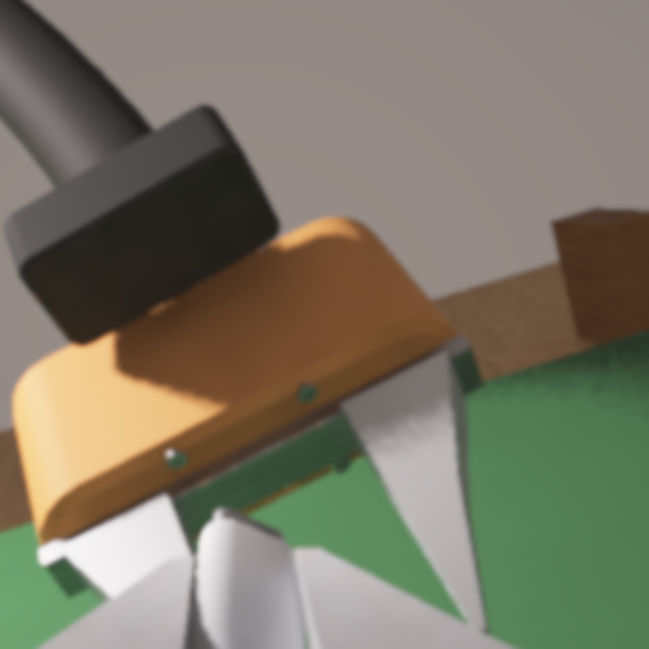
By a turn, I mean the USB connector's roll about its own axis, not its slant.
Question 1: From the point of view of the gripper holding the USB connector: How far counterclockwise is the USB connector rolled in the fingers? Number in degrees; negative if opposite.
-28
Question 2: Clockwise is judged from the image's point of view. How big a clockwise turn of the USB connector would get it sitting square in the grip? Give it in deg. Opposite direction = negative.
-28
